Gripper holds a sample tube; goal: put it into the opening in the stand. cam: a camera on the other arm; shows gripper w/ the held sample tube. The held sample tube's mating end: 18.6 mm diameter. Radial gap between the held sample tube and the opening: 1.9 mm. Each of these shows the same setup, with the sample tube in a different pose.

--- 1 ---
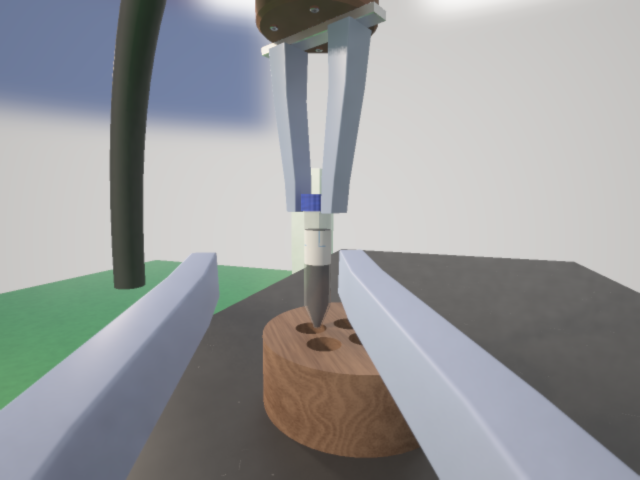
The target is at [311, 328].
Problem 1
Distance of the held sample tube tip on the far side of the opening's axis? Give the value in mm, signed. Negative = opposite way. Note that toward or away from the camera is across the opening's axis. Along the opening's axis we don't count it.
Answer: 0.9
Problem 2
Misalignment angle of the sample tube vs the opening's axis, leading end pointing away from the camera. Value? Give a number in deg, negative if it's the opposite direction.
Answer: 0
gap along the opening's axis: 0.2 mm

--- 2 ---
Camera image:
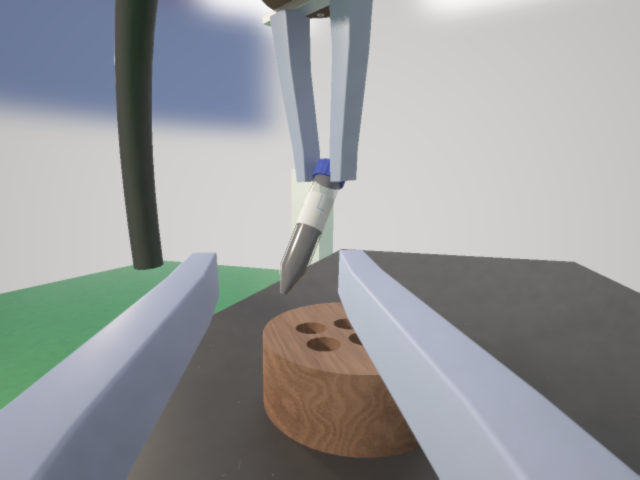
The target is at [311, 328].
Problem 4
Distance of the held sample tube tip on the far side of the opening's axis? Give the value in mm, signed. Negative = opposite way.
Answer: -19.6
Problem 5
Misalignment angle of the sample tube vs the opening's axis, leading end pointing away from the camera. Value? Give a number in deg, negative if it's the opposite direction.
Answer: -19
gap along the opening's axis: 30.3 mm

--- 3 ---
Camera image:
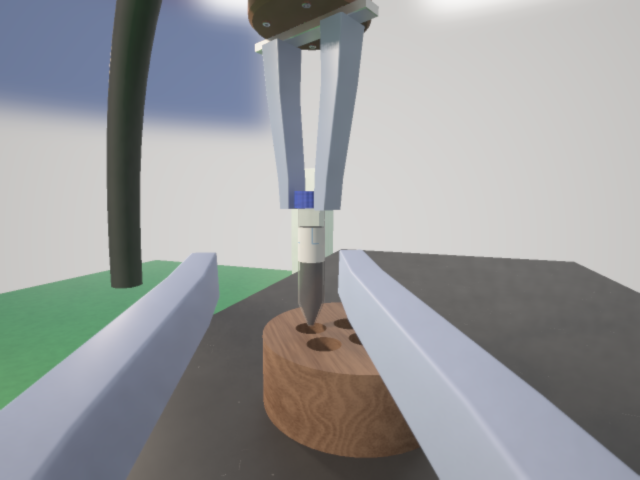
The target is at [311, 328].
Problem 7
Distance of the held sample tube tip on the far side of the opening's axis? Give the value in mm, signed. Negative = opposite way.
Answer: 0.0
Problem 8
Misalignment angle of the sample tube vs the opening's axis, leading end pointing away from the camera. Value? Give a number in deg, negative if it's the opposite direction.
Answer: 0
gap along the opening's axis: 2.1 mm

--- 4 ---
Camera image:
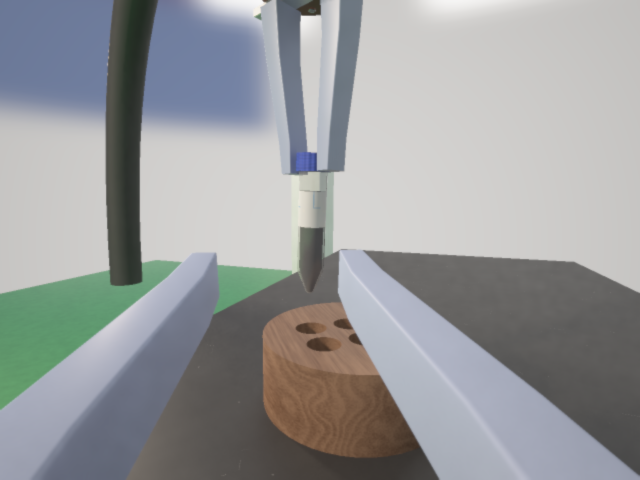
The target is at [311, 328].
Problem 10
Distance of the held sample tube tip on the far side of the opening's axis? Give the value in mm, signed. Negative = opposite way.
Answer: -1.1
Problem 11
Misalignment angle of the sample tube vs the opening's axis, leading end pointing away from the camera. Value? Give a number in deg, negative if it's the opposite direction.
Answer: 3
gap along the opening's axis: 26.5 mm
